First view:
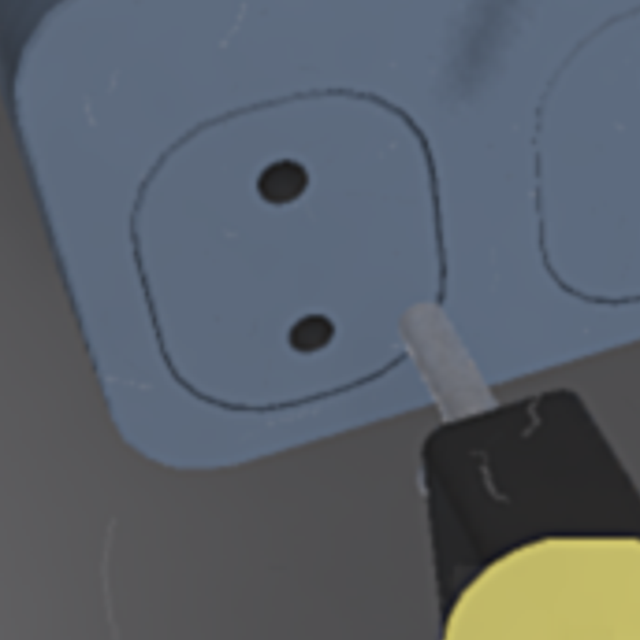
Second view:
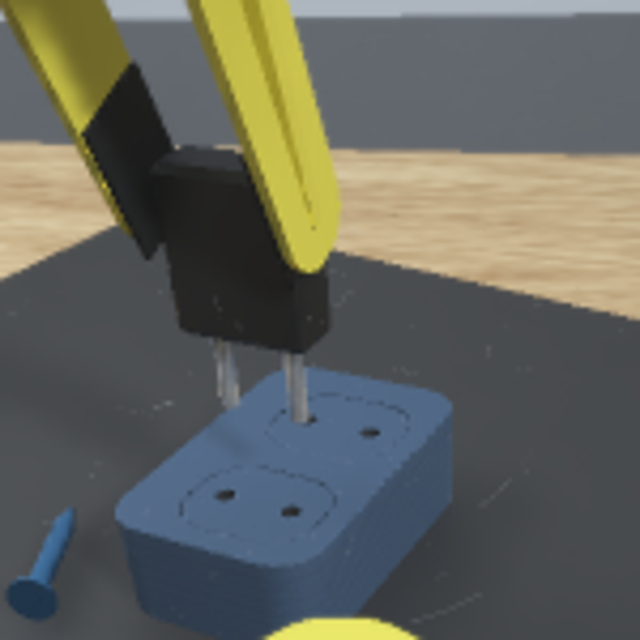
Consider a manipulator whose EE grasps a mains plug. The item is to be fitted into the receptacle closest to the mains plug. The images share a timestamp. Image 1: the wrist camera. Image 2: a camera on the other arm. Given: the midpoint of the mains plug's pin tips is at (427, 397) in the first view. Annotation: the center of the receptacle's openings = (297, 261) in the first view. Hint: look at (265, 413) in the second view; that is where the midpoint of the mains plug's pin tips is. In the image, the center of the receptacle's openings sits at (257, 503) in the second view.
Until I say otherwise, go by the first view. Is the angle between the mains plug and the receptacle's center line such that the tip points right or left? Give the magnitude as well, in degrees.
0 degrees
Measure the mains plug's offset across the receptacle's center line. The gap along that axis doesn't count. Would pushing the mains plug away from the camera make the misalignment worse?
Yes
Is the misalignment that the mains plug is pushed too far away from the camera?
Yes
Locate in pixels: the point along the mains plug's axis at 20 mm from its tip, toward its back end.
(508, 545)
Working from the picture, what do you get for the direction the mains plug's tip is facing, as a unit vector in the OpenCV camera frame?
[-0.40, -0.68, 0.61]
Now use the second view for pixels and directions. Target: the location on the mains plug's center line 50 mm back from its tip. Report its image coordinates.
(234, 183)
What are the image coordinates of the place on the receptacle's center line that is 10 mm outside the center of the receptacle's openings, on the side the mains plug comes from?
(252, 466)
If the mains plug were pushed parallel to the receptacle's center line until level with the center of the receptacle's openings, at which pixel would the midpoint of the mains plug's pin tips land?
(276, 493)
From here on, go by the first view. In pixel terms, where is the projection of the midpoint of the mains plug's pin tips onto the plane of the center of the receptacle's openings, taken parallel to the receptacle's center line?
(353, 261)
